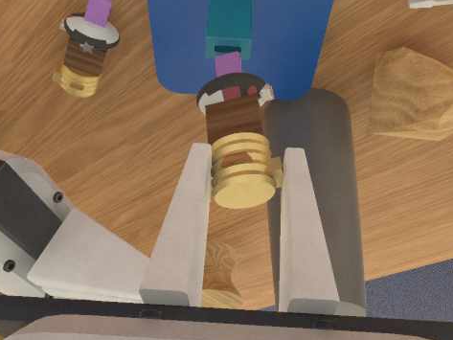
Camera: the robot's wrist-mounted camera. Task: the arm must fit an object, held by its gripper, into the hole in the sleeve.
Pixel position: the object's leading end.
[227, 56]
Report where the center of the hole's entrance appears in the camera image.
[227, 49]
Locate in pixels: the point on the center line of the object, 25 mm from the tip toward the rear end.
[233, 107]
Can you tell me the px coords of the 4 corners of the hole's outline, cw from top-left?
[214, 45], [241, 46], [241, 53], [214, 52]
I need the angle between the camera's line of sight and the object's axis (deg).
41°
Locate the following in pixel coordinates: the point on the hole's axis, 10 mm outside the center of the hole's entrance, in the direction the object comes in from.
[226, 68]
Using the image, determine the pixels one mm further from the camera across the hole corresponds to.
2.2
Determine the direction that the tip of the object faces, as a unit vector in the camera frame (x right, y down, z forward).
[-0.10, -0.81, 0.57]
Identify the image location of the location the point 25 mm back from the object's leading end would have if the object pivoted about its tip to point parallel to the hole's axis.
[224, 107]
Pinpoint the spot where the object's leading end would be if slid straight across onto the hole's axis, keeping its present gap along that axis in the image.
[227, 52]
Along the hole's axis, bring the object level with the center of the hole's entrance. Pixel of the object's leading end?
[227, 53]
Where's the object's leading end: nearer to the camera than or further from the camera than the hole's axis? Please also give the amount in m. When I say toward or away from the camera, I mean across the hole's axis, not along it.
Further, 0.002 m
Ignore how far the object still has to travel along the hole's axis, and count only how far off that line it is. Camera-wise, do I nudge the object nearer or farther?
nearer
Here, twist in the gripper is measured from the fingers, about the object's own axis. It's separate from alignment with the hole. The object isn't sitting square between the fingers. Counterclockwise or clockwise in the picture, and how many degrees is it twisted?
Counterclockwise, 14°
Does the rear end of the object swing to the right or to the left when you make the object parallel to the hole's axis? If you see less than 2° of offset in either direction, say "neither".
Left
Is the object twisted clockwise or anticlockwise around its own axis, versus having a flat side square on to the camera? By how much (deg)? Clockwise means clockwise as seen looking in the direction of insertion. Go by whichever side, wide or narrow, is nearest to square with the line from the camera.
Anticlockwise, 9°
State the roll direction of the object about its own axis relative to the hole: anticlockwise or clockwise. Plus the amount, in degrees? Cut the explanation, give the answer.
Anticlockwise, 17°
